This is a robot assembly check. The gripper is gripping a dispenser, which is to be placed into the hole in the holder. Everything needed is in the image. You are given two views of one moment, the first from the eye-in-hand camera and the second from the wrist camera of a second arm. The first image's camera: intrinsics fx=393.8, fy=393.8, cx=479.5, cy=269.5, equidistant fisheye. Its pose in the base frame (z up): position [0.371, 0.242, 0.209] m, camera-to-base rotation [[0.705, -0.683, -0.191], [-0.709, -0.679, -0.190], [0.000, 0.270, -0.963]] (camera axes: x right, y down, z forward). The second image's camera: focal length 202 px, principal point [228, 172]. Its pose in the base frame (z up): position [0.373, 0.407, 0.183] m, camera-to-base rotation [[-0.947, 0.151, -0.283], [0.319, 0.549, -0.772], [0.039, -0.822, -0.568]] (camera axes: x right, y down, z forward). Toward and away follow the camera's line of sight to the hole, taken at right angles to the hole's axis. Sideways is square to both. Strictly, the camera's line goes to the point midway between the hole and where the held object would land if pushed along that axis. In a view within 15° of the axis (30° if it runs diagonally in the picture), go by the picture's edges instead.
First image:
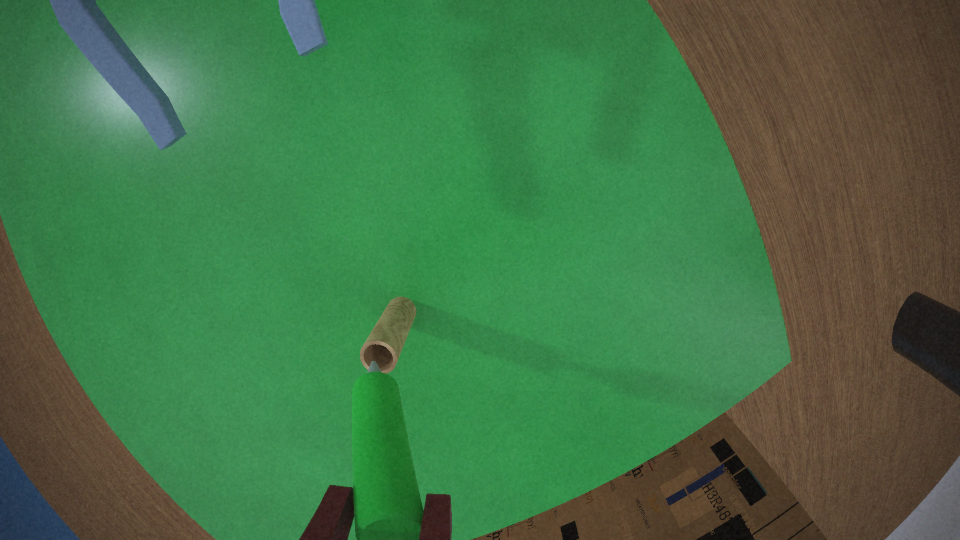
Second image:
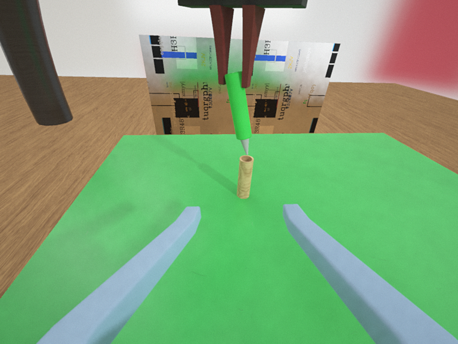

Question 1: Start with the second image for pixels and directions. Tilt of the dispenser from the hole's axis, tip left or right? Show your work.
Tip at [247, 154]
50 mm back along its center line: [239, 112]
If it were straight, that would be at [251, 113]
The difference has a component of 11.5 px left
At about 0.93 px/mm, that's 11.5 / 0.93 = 12.4 mm
Its back end leans asin(12.4 / 50) = 14° that way, so its tip points right
Answer: Right
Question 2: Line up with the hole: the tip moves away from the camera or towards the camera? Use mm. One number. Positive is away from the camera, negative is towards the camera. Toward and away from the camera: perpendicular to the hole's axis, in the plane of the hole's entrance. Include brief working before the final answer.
The second image: tip at [247, 154], hole at [246, 158]
The first image: tip at [373, 363], hole at [378, 357]
Let g be the gap along the axis, d the offset away from the second image's camera, and s the offset to the right in the second image
s ≈ 0.0 mm
In the second image it looks 5.1 mm out along the axis: 0.86 g + 0.51 d = 5.1
In the first image it looks -0.7 mm across the axis (right is positive): 0.74 d - 0.67 s = -0.7
Solving: g = 6.5 mm, d = -0.9 mm
Answer: 0.9
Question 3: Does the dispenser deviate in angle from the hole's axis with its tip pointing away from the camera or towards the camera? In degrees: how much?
7° towards
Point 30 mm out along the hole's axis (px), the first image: [360, 394]
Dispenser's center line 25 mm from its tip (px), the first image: [376, 395]
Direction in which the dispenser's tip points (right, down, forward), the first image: [-0.27, -0.28, 0.92]
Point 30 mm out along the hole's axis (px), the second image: [249, 136]
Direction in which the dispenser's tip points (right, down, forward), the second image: [0.19, 0.88, 0.44]
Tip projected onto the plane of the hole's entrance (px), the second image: [246, 159]
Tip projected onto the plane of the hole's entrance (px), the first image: [377, 355]
